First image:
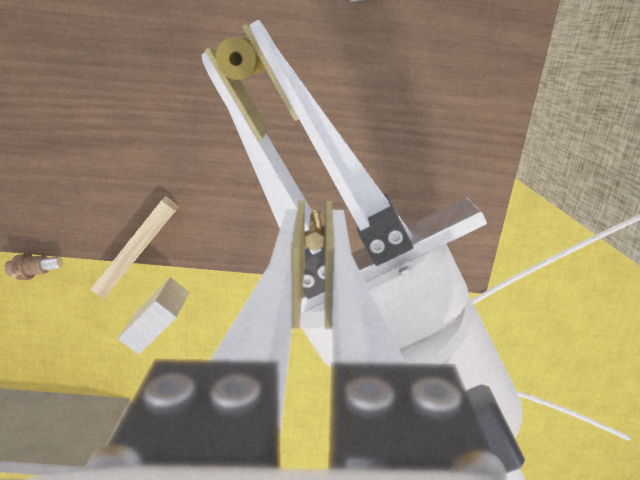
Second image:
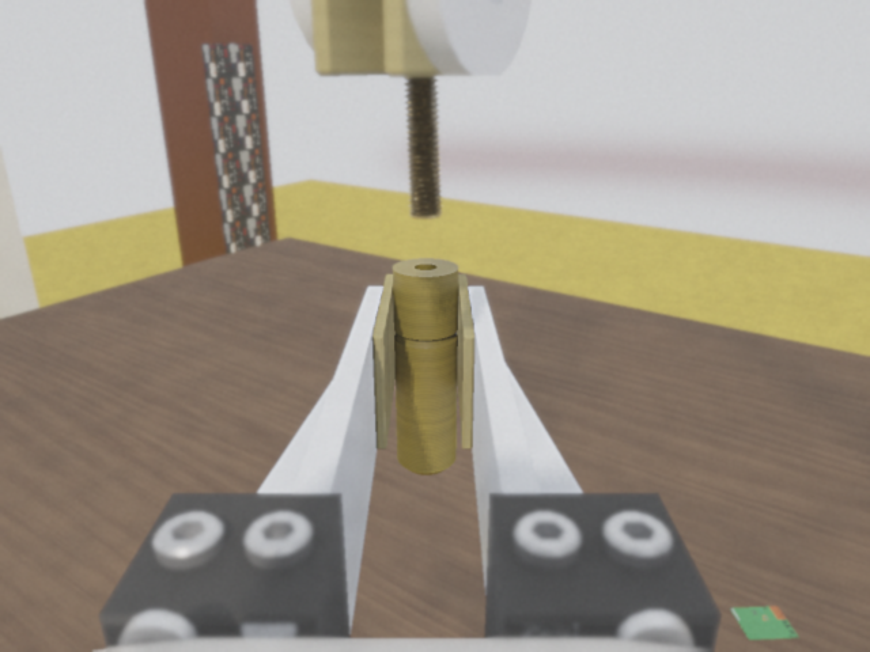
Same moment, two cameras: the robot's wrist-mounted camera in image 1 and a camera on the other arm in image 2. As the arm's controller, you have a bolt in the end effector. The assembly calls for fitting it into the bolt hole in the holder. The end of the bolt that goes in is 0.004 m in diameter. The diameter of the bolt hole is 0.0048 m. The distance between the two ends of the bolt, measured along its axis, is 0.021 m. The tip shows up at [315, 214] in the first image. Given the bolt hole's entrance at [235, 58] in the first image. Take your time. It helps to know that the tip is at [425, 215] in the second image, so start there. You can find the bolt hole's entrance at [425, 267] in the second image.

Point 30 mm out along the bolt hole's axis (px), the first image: [218, 61]
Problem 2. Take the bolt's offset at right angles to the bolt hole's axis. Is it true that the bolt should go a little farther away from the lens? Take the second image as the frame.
Yes
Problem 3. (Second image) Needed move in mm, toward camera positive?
-56.8 mm
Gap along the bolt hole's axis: 23.1 mm
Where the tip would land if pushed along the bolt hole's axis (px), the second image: [426, 389]
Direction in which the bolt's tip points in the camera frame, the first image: [0.01, -0.42, 0.91]
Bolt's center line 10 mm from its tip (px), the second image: [422, 128]
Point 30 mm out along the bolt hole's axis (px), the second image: [424, 118]
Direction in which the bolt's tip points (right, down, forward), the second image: [0.03, 0.91, 0.41]
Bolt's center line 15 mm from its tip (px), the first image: [315, 232]
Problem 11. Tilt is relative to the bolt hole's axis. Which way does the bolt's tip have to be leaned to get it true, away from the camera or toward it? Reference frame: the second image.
Toward
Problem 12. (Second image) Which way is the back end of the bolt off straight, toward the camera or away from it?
Toward the camera, by 3°.
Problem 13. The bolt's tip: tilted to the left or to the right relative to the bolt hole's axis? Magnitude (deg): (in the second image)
2° right
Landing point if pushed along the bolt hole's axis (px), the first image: [316, 195]
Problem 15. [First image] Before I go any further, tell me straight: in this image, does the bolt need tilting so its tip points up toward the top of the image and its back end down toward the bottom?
No
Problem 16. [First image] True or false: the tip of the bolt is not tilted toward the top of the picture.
False
